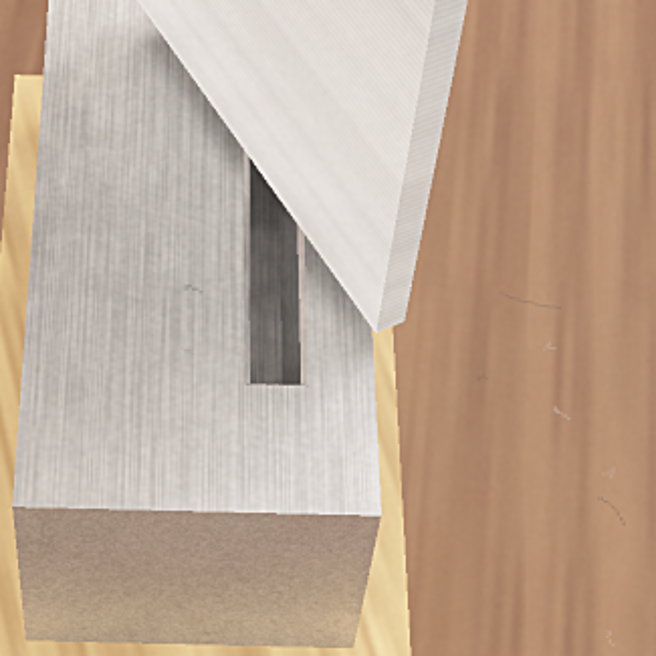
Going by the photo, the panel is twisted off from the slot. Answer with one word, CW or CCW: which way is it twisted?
CCW
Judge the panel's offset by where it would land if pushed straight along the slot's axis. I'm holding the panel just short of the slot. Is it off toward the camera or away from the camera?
It's off away from the camera.
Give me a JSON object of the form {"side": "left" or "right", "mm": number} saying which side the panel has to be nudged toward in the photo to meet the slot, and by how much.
{"side": "right", "mm": 1.2}
